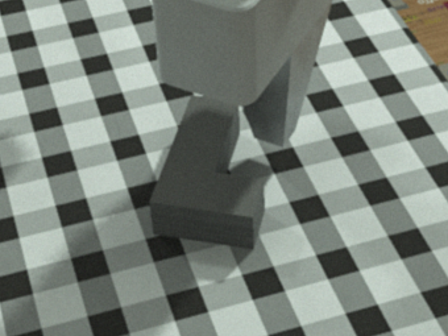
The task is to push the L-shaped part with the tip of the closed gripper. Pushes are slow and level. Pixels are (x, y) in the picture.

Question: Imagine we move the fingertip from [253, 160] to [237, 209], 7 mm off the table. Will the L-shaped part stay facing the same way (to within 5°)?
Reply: No.
